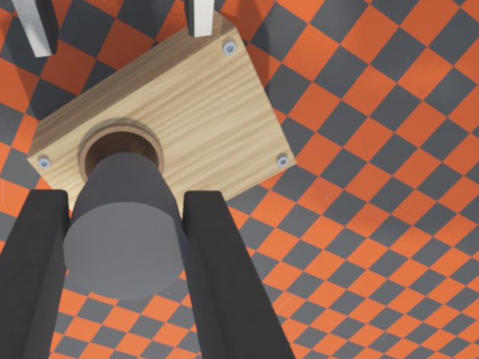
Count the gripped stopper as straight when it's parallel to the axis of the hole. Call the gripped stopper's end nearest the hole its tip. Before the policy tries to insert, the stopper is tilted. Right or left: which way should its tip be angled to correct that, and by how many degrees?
Left, 3 degrees

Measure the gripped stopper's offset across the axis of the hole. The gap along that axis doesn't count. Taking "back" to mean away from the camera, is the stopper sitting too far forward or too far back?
too far forward

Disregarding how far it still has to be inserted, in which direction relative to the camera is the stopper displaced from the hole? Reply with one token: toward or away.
toward
